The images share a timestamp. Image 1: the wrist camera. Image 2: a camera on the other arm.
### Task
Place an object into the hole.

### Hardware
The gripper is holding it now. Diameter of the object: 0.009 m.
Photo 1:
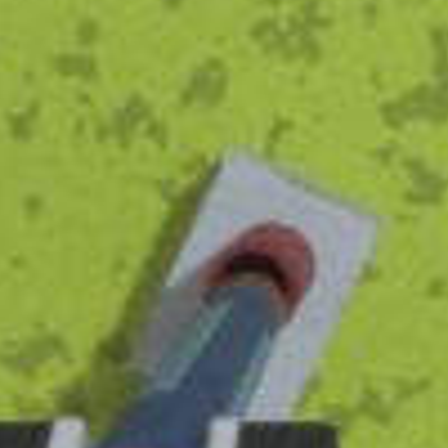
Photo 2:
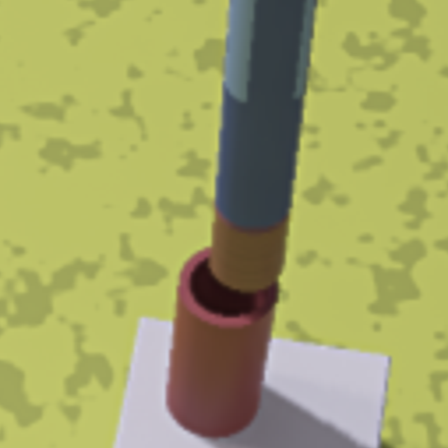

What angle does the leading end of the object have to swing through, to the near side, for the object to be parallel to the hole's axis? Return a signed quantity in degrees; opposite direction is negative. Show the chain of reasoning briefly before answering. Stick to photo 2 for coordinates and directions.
If it were straight, the object would be seen about 39° from end-on
It's seen about 41° from end-on
Its tail end leans 41 - 39 = 2° to the far side, so its leading end points to the near side
Answer: -2
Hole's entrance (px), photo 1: (252,289)
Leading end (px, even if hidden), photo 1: (250,308)
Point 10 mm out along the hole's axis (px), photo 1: (242,300)
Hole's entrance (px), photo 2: (228,284)
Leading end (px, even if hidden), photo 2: (246,267)
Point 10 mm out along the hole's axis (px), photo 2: (236,229)
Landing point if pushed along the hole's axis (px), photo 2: (244,280)
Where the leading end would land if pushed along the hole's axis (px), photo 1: (253,305)
